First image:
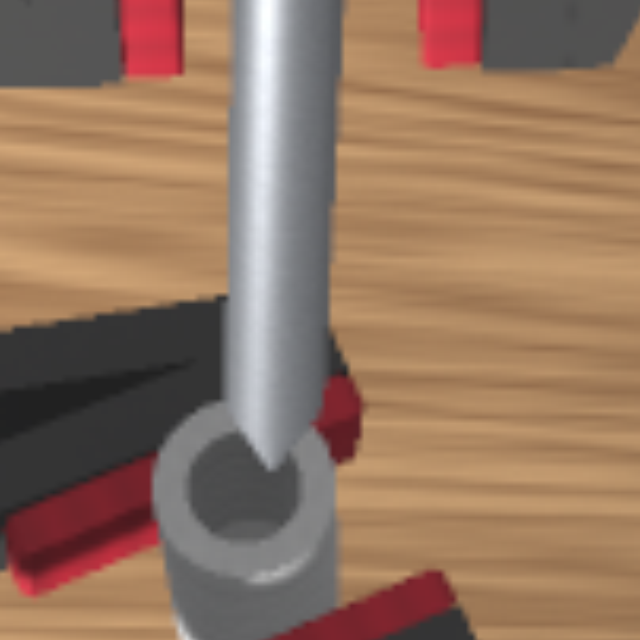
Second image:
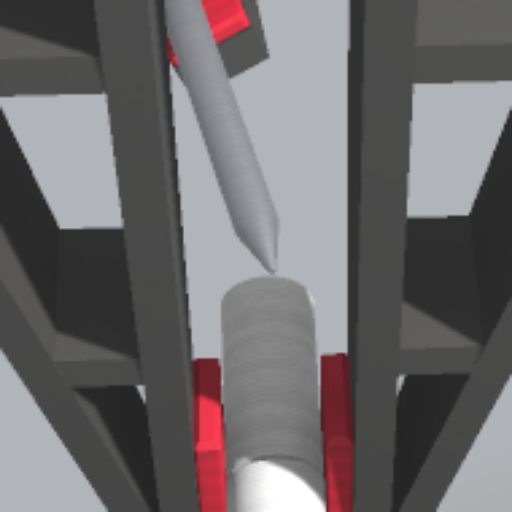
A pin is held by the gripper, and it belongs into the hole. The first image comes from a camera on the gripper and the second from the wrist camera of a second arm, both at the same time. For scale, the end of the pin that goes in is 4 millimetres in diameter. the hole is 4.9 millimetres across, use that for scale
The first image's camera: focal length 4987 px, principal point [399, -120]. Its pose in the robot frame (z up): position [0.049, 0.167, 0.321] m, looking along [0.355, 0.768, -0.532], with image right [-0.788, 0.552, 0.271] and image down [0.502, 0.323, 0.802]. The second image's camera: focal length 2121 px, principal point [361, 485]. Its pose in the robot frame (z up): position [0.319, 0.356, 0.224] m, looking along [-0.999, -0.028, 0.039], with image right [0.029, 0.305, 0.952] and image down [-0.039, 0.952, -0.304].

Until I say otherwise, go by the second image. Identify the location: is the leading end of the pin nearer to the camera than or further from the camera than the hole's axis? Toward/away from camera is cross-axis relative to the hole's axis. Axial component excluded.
Further
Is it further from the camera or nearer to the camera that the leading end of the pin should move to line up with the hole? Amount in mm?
Nearer, 1.1 mm
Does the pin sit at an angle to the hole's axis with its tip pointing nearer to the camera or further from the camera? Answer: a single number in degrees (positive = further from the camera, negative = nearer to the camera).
-7
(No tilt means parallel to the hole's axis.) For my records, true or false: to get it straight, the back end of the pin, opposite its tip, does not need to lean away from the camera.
True
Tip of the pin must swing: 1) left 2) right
1
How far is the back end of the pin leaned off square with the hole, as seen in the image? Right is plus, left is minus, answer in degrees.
-12°
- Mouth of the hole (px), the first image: [244, 486]
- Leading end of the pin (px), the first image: [272, 463]
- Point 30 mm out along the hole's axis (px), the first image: [224, 297]
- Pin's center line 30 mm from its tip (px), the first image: [285, 86]
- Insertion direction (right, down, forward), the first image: [0.00, 0.35, 0.94]
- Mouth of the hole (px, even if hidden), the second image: [267, 305]
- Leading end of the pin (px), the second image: [272, 271]
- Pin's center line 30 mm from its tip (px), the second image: [198, 58]
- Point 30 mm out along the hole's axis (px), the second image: [256, 46]
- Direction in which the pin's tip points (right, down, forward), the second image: [0.26, 0.74, -0.63]
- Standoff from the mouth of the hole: 4.5 mm
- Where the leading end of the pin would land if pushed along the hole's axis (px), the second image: [274, 313]
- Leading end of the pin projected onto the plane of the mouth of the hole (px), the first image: [274, 488]
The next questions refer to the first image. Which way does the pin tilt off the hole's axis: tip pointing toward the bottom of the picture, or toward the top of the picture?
Down
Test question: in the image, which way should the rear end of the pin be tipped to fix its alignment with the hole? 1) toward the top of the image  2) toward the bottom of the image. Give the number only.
2
